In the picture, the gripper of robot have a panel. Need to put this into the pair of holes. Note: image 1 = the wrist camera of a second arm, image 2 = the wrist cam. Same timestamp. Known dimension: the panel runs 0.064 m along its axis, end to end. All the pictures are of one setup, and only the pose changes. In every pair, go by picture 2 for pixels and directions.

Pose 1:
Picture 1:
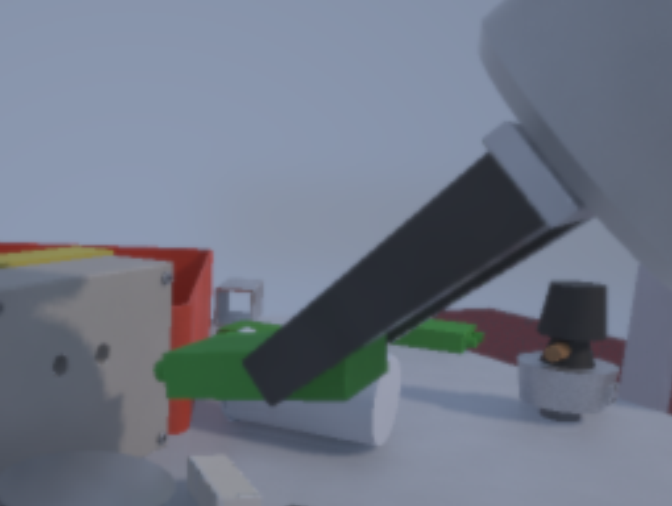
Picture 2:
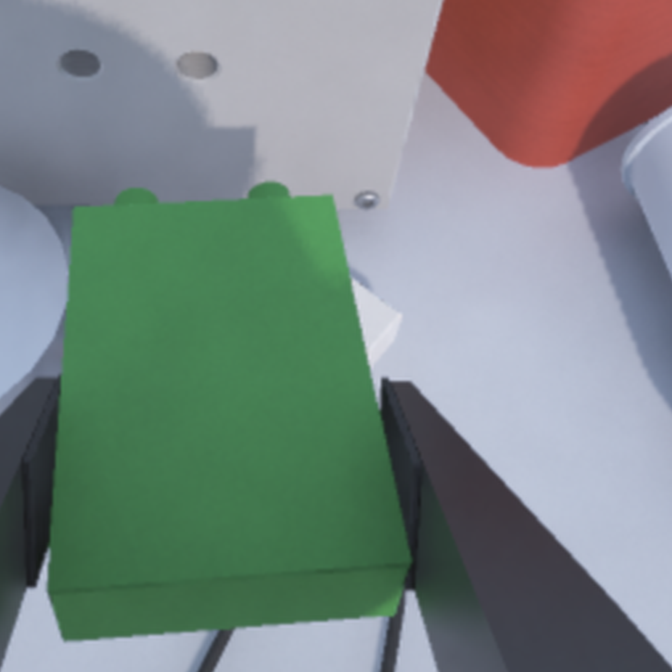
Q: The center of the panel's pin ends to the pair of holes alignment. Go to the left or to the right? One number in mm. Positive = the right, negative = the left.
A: -12.4

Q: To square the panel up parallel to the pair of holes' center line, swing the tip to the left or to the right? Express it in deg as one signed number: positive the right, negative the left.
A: 3.8

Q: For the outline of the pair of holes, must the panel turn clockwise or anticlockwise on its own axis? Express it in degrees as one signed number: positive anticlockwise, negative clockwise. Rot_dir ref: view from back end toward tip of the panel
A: 0.0

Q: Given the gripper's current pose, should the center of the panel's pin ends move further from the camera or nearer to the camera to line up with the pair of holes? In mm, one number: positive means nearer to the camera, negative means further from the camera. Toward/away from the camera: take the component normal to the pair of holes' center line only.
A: -2.2

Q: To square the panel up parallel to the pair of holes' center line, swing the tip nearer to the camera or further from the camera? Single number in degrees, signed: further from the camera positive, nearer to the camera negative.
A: -9.9

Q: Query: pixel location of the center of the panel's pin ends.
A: [202, 197]

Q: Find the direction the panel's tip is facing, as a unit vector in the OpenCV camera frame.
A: [-0.08, -0.69, 0.72]

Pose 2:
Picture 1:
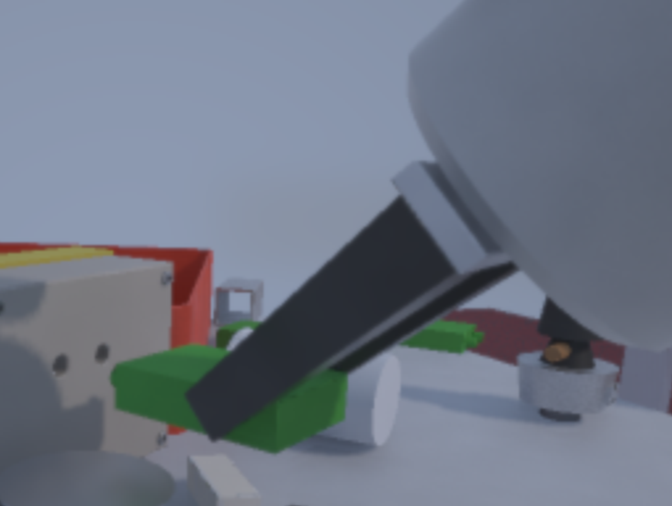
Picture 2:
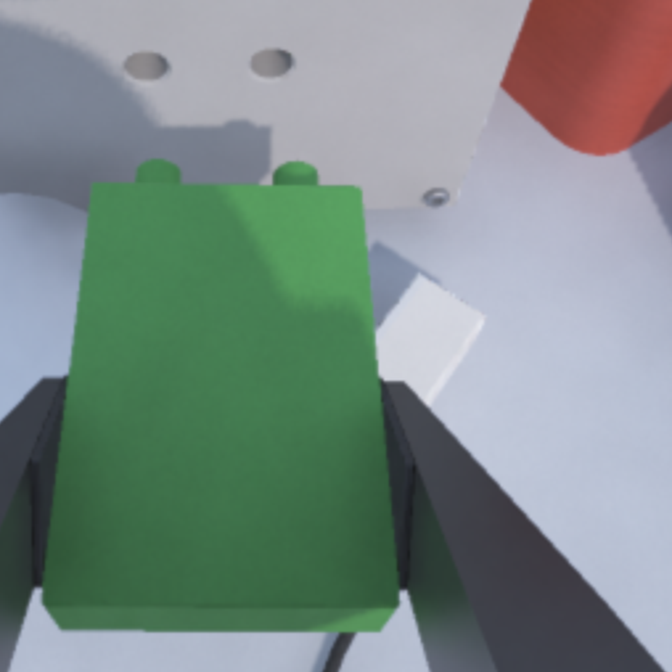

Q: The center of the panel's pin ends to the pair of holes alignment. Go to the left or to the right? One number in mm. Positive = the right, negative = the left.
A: -2.1

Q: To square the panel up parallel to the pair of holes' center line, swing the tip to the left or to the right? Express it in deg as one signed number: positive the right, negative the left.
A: -3.2

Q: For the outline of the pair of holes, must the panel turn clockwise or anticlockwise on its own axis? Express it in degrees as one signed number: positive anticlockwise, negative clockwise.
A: 0.0

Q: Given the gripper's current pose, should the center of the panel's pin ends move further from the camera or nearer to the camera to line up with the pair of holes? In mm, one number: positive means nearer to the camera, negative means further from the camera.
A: 0.1

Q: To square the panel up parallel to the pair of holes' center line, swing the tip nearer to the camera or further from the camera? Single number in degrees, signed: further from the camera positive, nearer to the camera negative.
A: -0.2

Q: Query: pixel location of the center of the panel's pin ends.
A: [227, 171]

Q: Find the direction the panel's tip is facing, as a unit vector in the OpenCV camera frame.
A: [0.00, -0.80, 0.60]

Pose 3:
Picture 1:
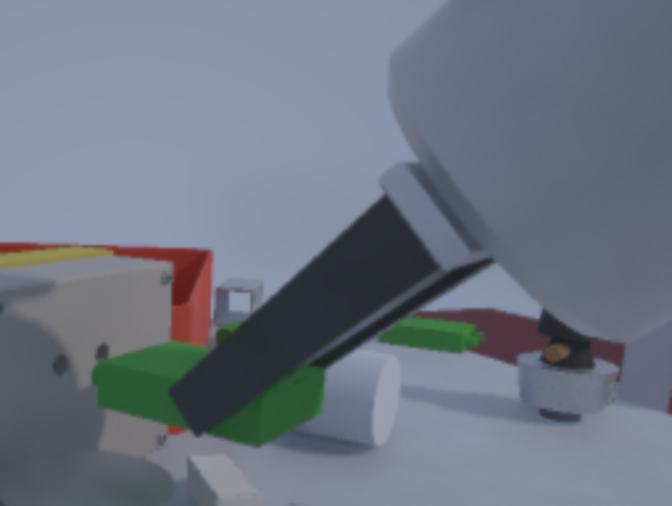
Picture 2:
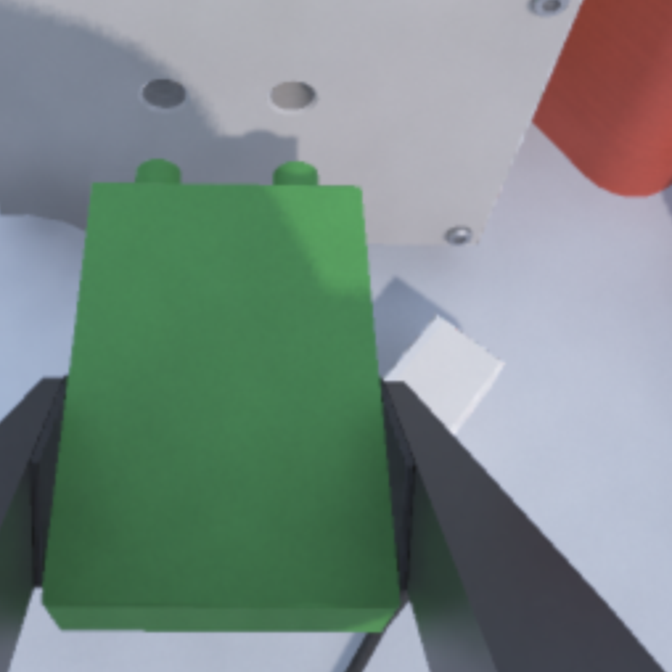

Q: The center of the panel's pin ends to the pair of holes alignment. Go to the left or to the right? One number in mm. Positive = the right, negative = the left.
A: 0.0

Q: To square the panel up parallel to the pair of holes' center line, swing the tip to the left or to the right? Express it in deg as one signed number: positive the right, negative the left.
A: 0.0

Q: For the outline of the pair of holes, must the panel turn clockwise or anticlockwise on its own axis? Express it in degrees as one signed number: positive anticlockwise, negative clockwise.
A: 0.0

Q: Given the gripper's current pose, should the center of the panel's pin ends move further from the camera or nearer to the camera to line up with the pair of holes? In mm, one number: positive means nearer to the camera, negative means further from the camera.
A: 0.0

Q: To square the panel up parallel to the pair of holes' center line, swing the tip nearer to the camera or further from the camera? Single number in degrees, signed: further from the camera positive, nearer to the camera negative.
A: 0.0

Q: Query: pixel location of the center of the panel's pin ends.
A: [227, 171]

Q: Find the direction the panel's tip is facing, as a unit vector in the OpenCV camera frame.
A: [0.00, -0.80, 0.60]

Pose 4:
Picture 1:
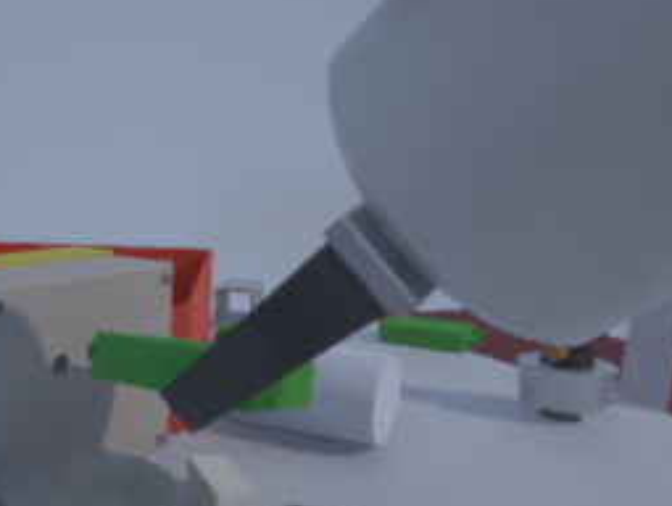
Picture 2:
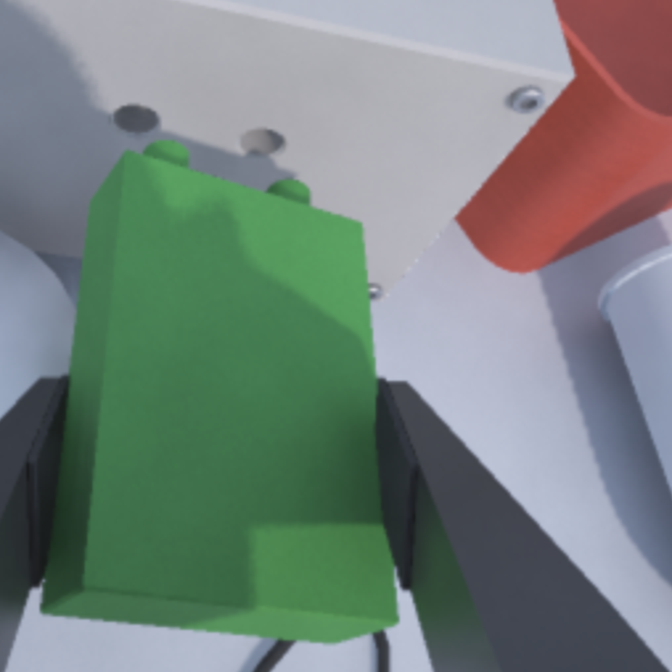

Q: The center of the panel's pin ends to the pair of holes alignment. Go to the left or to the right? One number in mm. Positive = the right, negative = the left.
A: -5.0

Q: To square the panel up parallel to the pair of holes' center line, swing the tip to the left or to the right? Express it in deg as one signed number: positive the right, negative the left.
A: 0.0

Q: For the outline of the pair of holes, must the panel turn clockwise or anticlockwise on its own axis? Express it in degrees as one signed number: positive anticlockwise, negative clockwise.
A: 11.6

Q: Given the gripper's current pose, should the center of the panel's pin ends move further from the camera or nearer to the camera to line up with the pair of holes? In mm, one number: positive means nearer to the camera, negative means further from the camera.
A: -2.8

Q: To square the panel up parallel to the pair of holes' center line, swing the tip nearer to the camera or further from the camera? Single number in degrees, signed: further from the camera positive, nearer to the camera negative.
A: 0.0

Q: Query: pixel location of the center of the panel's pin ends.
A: [229, 171]

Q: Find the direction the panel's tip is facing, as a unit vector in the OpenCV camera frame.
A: [0.00, -0.80, 0.60]

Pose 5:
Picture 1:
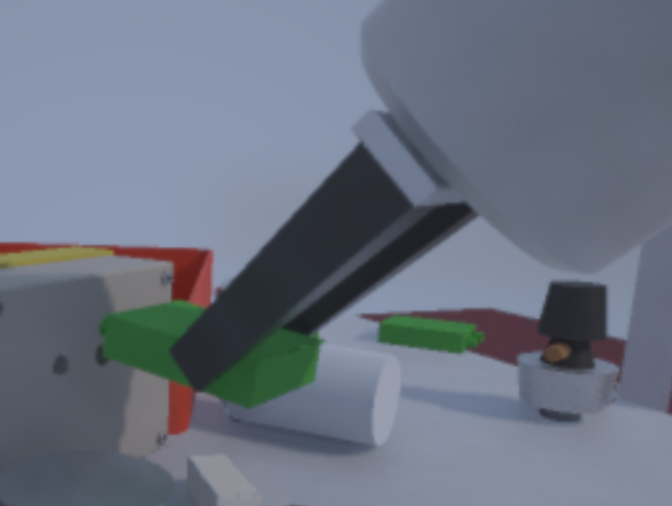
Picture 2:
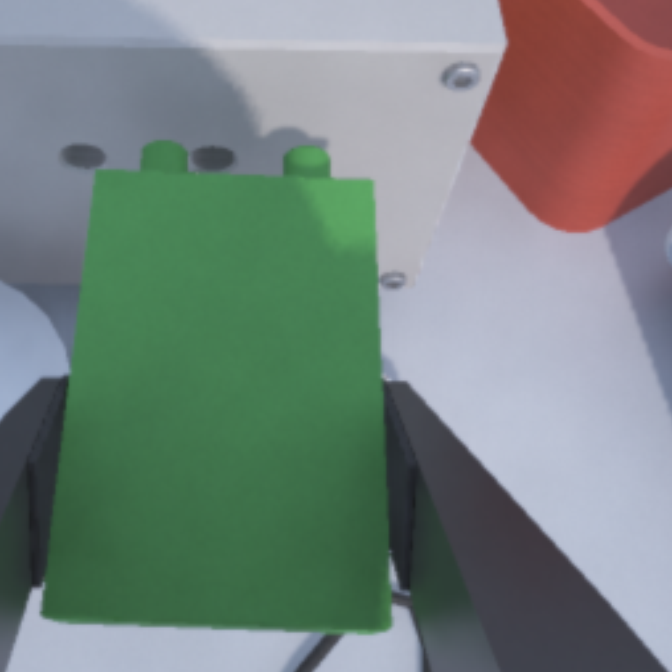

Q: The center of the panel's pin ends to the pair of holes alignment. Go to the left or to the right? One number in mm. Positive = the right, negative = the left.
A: -13.8

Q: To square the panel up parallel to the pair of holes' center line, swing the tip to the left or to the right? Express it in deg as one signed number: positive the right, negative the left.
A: -1.3

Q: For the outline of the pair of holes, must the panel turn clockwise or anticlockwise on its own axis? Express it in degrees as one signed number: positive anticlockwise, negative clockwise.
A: 0.0

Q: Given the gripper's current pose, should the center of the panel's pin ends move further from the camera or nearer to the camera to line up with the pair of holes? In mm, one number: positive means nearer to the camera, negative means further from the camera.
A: -13.0

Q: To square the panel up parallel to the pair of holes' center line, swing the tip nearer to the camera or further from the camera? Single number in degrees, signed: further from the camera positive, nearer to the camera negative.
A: 6.0

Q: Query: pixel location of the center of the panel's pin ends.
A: [236, 152]

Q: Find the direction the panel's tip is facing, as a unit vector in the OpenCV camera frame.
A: [0.03, -0.88, 0.48]

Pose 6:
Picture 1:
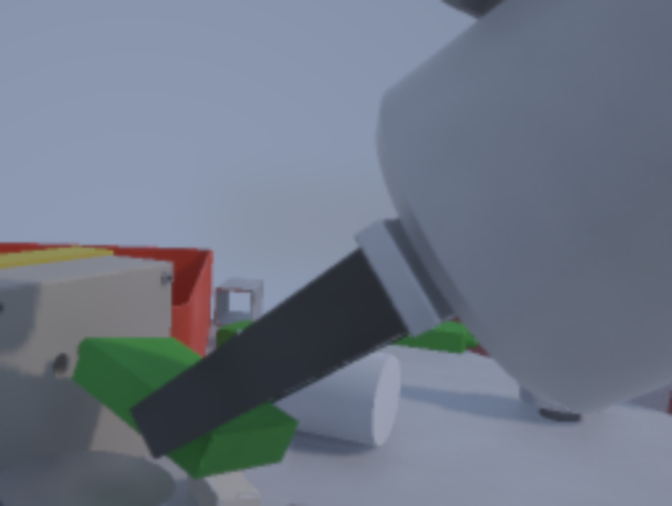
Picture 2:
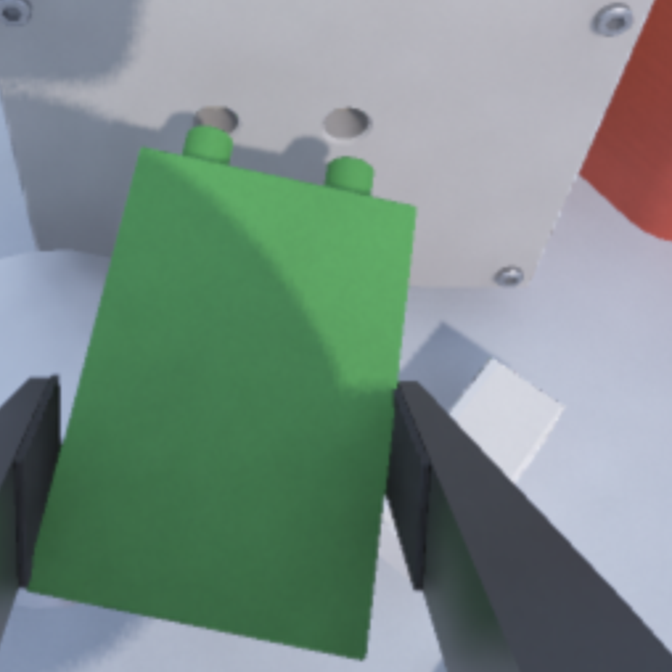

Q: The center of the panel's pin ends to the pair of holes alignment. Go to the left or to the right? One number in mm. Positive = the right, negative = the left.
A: 0.1

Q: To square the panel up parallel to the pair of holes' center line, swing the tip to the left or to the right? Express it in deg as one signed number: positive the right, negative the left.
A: -11.5

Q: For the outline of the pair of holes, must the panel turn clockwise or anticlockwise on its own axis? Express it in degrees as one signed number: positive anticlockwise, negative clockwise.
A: 6.5

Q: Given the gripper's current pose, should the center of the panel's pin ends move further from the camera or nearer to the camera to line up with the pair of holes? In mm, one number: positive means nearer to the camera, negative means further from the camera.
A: -7.0

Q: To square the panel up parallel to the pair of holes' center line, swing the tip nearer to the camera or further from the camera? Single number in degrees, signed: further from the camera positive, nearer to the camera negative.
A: 15.8

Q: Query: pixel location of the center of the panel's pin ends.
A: [281, 150]

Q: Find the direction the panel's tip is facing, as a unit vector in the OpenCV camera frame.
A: [0.18, -0.88, 0.43]
